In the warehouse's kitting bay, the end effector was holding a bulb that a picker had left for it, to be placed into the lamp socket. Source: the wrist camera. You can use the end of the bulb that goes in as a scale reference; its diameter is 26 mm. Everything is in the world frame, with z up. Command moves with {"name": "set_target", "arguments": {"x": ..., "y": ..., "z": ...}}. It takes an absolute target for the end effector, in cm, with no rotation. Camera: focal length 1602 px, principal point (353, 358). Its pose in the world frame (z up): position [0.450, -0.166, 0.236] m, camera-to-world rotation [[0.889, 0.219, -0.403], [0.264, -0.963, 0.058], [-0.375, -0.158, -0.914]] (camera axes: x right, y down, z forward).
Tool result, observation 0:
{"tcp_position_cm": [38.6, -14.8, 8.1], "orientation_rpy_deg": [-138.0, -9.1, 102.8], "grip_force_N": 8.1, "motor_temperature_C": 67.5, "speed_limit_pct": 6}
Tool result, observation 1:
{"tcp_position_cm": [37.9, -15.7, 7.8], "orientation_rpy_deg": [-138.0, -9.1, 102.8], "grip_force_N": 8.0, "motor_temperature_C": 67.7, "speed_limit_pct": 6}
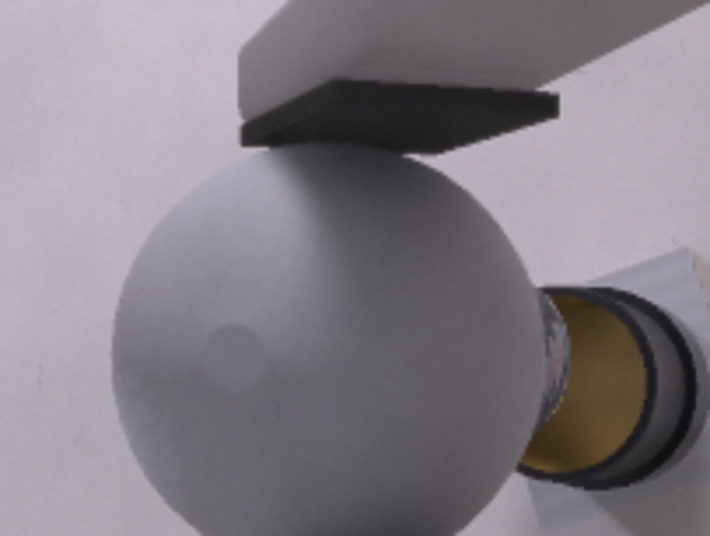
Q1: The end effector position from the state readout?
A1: [37.9, -15.7, 7.8]

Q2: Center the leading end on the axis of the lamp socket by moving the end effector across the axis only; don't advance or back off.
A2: {"name": "set_target", "arguments": {"x": 38.5, "y": -15.9, "z": 7.7}}

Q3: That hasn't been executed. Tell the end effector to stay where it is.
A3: {"name": "set_target", "arguments": {"x": 37.9, "y": -15.7, "z": 7.8}}
